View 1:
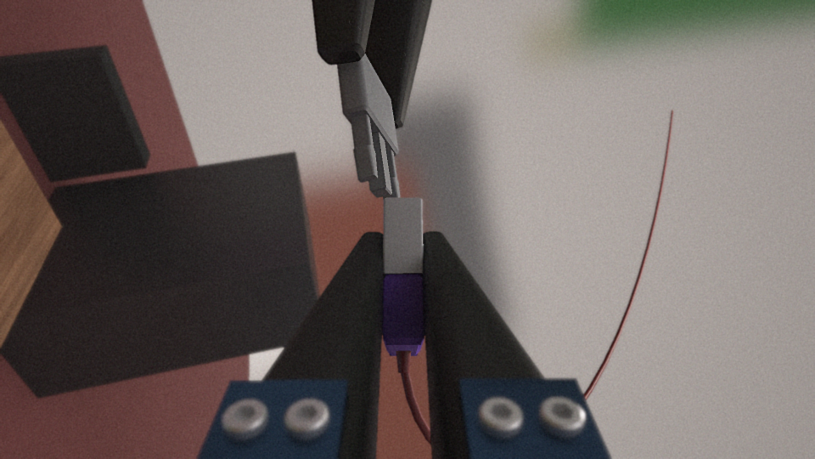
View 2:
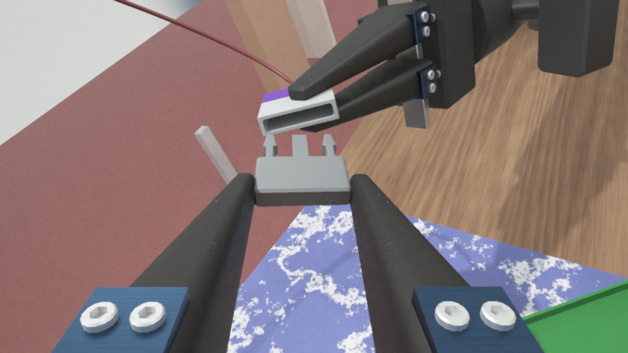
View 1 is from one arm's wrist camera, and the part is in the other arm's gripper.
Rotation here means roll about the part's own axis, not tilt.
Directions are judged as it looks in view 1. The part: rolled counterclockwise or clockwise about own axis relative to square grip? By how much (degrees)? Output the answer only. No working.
0°
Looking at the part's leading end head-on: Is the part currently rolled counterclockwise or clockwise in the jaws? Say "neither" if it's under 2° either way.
neither
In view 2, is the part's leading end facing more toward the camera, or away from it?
Away
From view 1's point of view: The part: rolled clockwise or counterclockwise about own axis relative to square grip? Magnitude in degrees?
0°
